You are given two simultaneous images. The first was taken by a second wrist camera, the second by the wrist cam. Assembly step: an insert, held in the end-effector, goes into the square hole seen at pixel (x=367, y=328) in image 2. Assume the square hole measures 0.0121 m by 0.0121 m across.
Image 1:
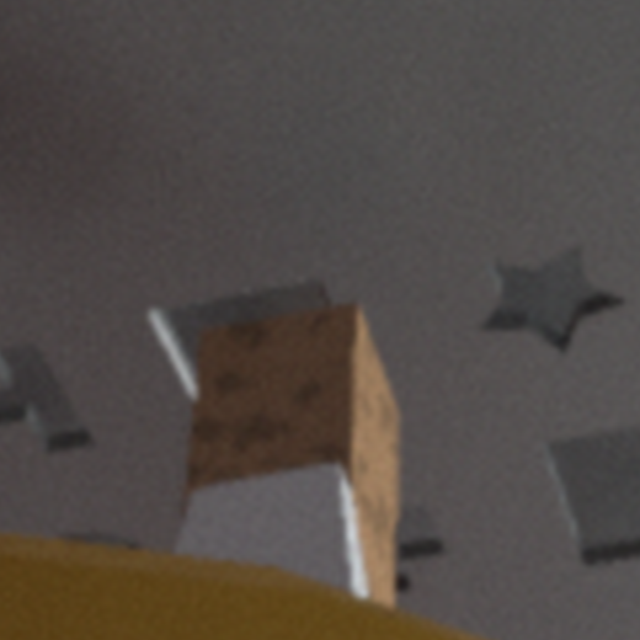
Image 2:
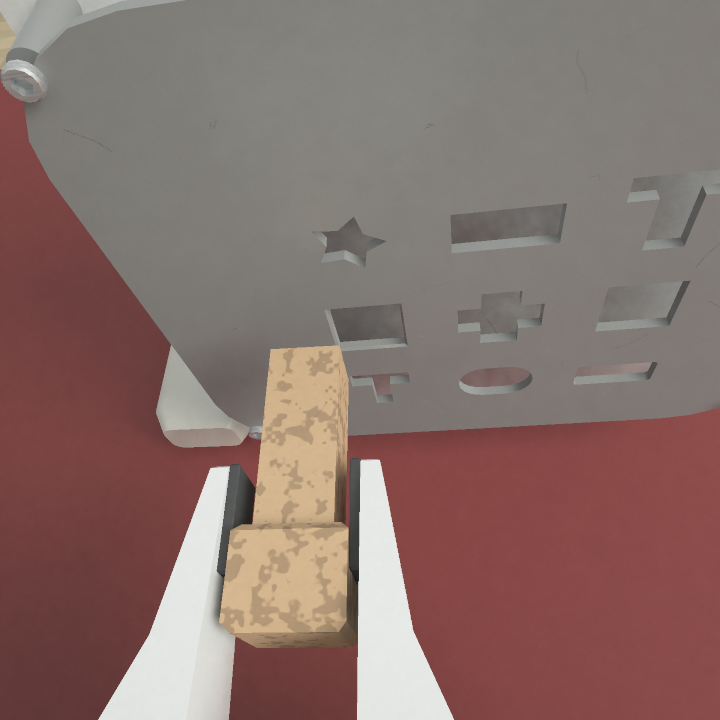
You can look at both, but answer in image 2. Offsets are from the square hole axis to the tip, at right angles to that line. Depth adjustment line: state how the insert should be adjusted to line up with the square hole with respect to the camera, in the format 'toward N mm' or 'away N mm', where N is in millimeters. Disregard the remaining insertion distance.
away 4 mm
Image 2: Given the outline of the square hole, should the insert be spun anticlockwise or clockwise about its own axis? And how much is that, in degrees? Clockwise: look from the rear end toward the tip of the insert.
Anticlockwise, 1.9°
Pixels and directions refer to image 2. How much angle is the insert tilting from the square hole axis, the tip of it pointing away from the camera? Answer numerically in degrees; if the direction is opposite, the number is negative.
0.0
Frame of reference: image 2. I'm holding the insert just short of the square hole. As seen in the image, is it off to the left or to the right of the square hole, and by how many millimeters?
To the left, 9 mm
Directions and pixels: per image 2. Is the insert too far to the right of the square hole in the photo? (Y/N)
N
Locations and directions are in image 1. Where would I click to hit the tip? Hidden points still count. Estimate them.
[300, 370]
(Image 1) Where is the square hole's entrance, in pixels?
[261, 356]
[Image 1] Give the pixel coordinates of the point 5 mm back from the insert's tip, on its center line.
[297, 426]
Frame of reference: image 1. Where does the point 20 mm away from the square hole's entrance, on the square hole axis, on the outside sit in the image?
[246, 570]
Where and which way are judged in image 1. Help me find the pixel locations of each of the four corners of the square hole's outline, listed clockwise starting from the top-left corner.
[155, 315], [315, 282], [364, 395], [212, 424]
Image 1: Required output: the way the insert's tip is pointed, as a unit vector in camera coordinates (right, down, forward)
[0.03, -0.74, 0.67]
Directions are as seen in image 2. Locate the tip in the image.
[311, 365]
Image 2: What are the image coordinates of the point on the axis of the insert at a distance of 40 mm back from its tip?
[294, 640]
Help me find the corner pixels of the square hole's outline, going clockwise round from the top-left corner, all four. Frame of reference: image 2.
[327, 311], [399, 305], [405, 345], [339, 350]
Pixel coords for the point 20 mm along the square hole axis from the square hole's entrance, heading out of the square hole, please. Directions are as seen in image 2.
[367, 433]
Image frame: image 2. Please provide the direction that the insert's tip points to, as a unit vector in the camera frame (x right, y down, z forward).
[0.01, -0.85, 0.53]
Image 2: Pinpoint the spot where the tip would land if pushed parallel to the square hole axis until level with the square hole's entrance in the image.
[314, 311]
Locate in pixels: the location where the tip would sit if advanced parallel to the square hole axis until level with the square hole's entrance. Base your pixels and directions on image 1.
[306, 261]
